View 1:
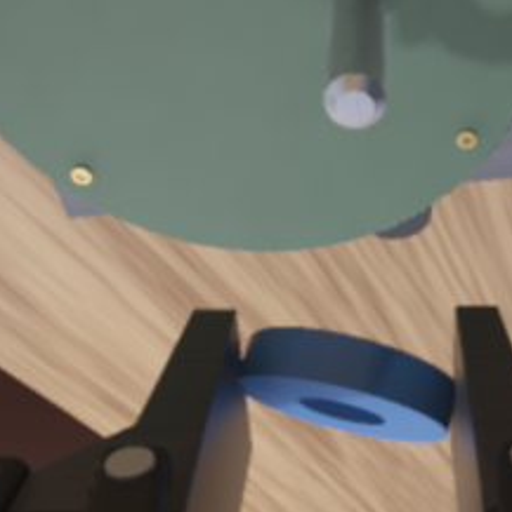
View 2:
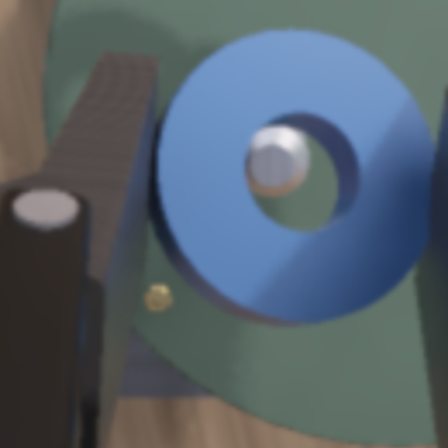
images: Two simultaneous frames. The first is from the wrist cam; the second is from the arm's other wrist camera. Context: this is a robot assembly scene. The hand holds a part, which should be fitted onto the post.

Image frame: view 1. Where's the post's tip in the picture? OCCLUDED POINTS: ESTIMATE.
(355, 108)

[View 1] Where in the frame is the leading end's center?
(354, 365)

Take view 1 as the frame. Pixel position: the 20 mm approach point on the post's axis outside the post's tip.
(353, 179)

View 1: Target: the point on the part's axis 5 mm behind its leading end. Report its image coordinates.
(345, 399)

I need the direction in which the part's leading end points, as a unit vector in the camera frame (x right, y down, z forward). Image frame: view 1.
[0.23, -0.94, 0.26]

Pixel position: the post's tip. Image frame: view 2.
(272, 165)

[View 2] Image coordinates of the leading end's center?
(283, 184)

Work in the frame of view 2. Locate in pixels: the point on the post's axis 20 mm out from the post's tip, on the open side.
(272, 204)

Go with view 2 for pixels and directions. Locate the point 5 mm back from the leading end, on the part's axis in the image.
(297, 174)

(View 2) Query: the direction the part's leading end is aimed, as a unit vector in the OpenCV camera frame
[-0.31, 0.27, 0.91]

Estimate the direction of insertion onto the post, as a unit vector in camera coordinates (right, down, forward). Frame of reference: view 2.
[-0.03, -0.17, 0.98]

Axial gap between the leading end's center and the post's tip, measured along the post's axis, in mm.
49 mm

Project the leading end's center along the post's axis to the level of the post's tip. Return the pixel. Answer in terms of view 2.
(279, 92)

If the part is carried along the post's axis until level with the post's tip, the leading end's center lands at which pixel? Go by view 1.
(357, 161)

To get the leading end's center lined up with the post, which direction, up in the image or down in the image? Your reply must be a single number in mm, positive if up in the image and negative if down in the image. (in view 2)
-10

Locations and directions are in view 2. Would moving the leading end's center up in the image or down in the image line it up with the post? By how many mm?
down, 10 mm

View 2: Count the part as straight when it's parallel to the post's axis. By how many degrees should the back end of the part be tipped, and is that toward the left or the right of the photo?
17°, toward the left.

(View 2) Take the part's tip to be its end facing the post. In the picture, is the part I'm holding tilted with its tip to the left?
Yes

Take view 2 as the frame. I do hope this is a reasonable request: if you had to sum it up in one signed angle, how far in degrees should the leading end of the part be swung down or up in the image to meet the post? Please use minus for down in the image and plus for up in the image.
+25°

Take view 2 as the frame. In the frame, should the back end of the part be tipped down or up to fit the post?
down

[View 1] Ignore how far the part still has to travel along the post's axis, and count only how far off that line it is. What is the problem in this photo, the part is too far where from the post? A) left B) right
B

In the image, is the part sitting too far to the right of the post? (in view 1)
Yes
